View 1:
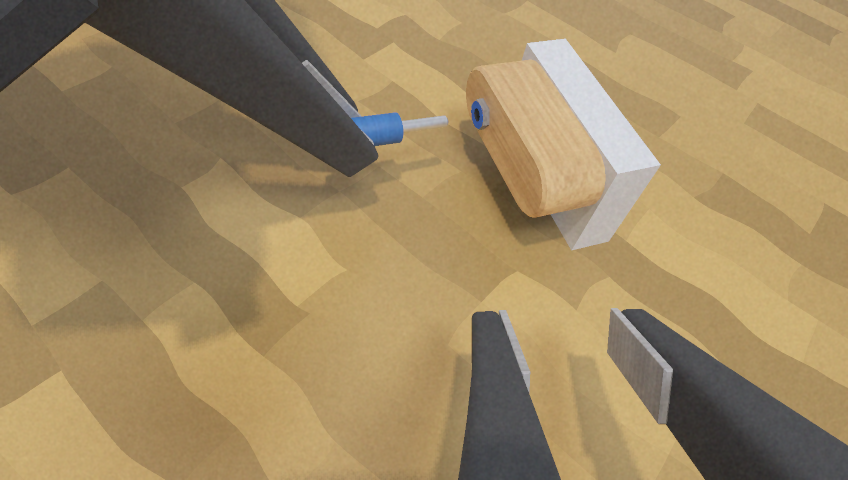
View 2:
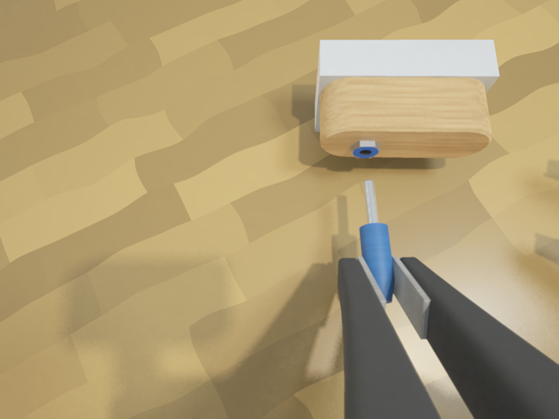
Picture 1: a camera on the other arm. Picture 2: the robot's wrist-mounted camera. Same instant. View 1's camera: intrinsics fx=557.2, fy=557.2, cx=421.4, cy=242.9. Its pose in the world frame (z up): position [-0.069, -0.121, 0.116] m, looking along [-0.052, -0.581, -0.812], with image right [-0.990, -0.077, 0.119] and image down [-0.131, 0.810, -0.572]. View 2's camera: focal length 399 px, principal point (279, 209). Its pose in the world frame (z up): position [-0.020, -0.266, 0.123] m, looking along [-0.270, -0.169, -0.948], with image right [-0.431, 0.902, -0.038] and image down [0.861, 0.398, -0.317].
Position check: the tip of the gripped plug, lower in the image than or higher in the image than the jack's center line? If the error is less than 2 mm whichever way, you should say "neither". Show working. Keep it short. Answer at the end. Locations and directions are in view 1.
Tip at (446, 121), jack at (477, 115)
Gap along the axis ≈ 11.6 mm
Pushed straight in, it lands at (477, 116)
Its miss has a component of 1.5 px toward the bottom of the picture
Scale that way ≈ 2.96 px/mm
Offset = 1.5 / 2.96 = 0.5 mm
=> neither

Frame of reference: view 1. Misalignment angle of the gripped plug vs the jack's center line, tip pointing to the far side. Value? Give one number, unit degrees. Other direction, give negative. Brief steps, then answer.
Tip at (446, 121)
20 mm back along its center line: (391, 128)
If it were straight, that would be at (390, 129)
The difference has a component of 1.5 px to the near side
At about 0.81 px/mm, that's 1.5 / 0.81 = 1.9 mm
Its tail end leans asin(1.9 / 20) = 5° that way, so its tip points to the far side
=> 5

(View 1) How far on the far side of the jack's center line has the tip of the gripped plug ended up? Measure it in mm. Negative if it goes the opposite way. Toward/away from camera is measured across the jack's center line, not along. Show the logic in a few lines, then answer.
View 1: tip at (446, 121), jack at (477, 115)
View 2: tip at (368, 181), jack at (365, 152)
Let g be the gap along the axis, d the offset away from view 1's camera, and s the offset downward in view 1
s ≈ 0.5 mm
In view 1 it looks 10.5 mm out along the axis: 0.91 g + 0.41 d = 10.5
In view 2 it looks 0.6 mm across the axis (right is positive): -0.82 d + 0.57 s = 0.6
Solving: g = 11.7 mm, d = -0.4 mm
=> -0.4
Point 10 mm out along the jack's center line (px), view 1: (450, 119)
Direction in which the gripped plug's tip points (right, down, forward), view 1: [0.91, -0.20, 0.37]
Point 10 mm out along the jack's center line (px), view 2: (366, 177)
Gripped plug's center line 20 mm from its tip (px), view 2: (374, 233)
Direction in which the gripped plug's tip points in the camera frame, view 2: [-0.01, -0.92, 0.39]
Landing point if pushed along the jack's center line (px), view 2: (367, 152)
